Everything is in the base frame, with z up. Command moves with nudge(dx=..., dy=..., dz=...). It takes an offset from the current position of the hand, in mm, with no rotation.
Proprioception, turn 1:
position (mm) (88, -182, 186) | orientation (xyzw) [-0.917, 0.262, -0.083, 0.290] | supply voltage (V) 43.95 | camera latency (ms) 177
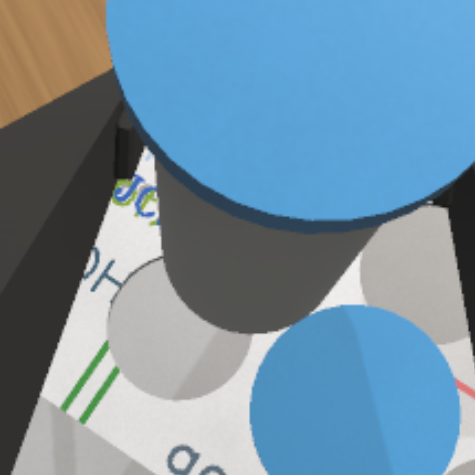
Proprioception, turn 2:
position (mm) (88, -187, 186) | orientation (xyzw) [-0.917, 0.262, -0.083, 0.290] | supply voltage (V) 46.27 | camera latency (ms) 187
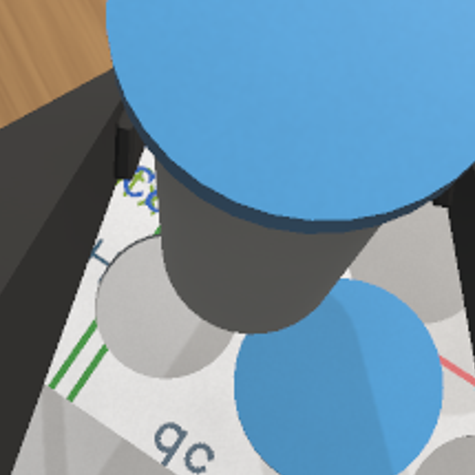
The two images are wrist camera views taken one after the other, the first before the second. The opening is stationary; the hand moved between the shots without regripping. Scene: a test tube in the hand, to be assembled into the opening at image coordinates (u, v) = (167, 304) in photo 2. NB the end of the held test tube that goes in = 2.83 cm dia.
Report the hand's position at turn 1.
(88, -182, 186)
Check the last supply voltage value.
46.27 V
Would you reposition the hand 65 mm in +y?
nudge(dx=0, dy=65, dz=0)
